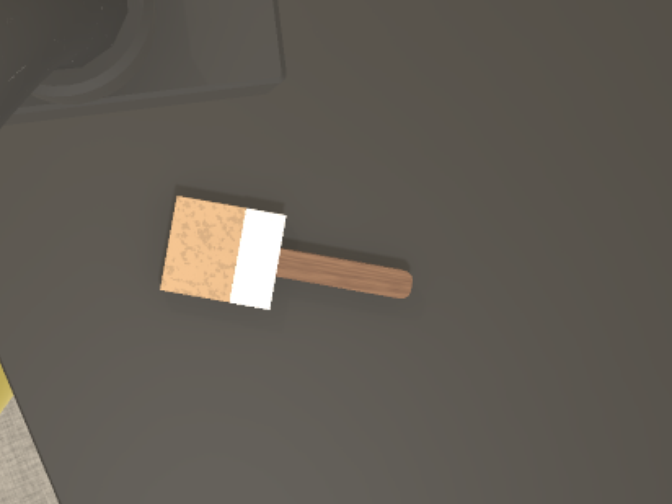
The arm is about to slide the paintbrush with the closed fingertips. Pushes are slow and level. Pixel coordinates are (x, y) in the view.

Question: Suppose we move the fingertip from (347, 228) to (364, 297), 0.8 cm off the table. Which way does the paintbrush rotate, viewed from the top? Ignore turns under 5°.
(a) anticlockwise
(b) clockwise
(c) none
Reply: b

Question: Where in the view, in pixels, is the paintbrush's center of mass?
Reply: (262, 259)

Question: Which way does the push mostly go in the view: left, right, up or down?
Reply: down
